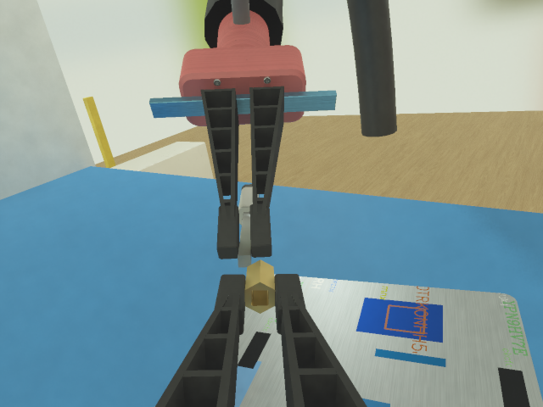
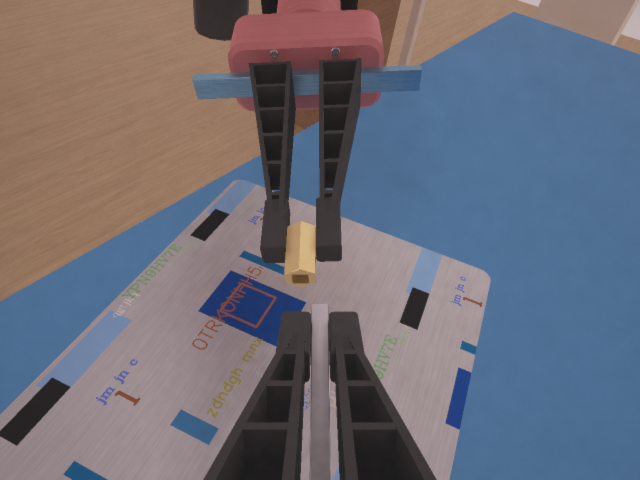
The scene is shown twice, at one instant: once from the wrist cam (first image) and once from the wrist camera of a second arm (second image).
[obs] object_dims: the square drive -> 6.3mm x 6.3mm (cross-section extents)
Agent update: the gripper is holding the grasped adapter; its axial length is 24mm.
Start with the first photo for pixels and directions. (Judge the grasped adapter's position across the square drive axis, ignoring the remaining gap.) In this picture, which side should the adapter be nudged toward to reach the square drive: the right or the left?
It should be nudged toward the left.
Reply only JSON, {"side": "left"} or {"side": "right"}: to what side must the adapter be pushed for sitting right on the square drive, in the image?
{"side": "left"}
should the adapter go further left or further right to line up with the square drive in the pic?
further left
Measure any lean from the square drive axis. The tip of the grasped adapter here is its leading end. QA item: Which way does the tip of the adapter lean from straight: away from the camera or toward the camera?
The tip leans 2° away from the camera.
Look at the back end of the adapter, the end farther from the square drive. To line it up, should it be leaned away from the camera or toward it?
Away
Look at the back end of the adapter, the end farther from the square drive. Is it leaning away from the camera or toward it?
Toward it
